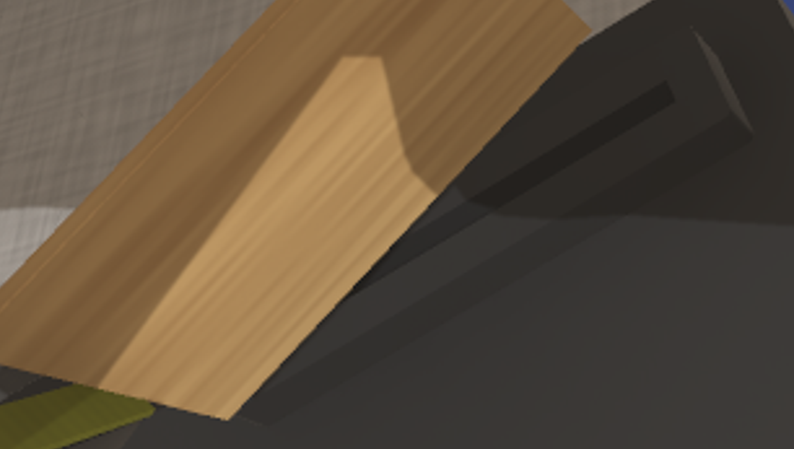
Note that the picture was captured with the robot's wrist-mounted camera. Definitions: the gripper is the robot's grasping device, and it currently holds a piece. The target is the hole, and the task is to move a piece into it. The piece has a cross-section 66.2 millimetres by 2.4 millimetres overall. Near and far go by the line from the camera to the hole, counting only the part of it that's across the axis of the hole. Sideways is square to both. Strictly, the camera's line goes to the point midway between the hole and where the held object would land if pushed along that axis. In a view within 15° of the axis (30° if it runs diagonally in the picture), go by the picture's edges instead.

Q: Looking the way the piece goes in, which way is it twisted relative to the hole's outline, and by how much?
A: Counterclockwise, 20°

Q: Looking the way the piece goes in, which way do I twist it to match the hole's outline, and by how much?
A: Clockwise, 20°

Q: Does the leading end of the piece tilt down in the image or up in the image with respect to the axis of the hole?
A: up

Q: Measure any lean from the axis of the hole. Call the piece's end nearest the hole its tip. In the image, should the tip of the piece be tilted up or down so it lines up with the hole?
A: down

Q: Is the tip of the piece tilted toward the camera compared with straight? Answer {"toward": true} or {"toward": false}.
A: {"toward": false}

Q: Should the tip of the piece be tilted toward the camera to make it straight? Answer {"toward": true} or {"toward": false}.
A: {"toward": true}

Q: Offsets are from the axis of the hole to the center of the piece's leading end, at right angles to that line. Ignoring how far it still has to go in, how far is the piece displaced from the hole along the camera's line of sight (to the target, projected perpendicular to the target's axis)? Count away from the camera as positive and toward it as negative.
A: -1.3 mm
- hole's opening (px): (456, 220)
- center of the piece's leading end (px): (408, 217)
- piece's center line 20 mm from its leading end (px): (317, 167)
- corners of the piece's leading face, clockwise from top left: (579, 22), (590, 33), (231, 417), (222, 404)
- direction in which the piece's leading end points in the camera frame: [0.36, 0.41, 0.84]
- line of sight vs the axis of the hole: 41 degrees
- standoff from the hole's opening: 0.0095 m
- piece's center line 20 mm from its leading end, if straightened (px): (308, 153)
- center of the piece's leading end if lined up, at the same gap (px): (415, 193)
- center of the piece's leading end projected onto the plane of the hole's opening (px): (449, 243)
